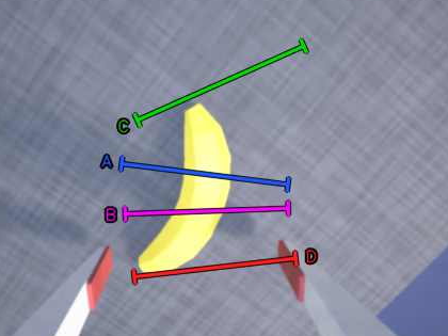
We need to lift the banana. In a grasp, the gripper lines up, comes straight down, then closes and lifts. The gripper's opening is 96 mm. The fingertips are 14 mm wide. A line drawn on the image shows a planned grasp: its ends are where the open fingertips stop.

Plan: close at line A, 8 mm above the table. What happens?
It's held firmly, and lifts cleanly.
